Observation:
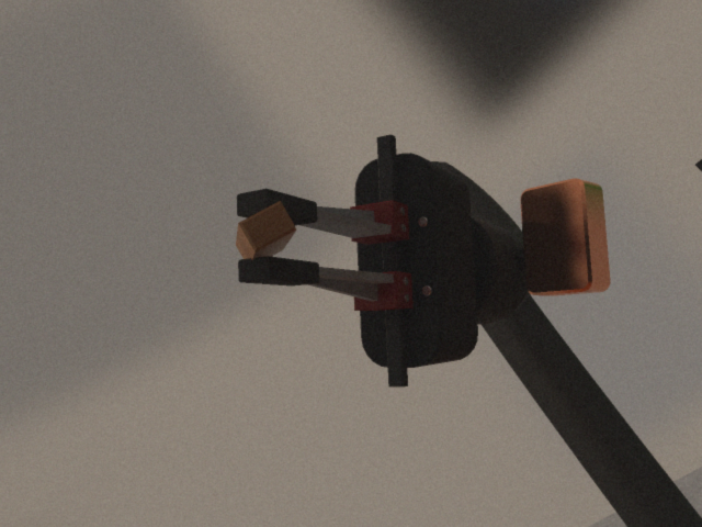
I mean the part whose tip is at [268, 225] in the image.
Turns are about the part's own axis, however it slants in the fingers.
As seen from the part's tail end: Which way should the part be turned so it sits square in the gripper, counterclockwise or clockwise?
Counterclockwise
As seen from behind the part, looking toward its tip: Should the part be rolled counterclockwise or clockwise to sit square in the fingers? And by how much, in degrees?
Counterclockwise, 27.9 deg
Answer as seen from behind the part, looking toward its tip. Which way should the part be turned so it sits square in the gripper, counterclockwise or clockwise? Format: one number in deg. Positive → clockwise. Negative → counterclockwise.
-27.9
